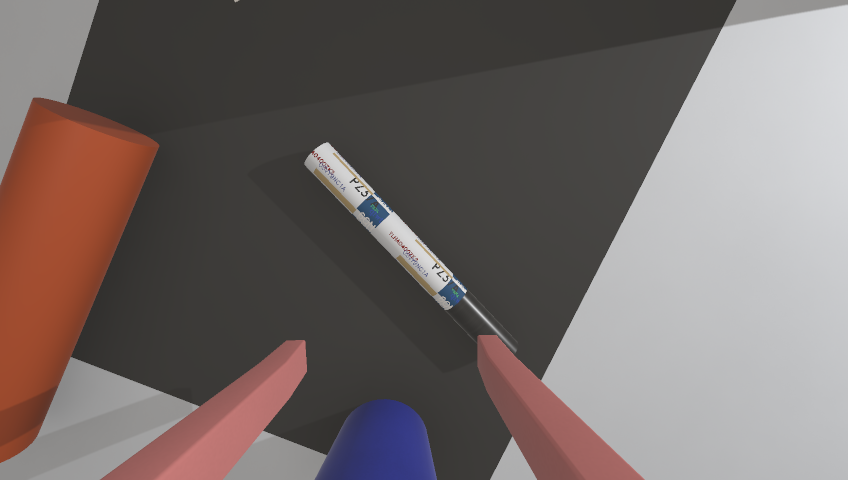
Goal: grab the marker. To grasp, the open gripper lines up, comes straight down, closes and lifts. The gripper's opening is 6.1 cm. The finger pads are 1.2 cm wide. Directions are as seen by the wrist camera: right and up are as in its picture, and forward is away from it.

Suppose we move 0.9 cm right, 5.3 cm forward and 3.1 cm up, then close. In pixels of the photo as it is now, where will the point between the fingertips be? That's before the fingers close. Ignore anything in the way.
(418, 258)

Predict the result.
It's held firmly, and lifts cleanly.
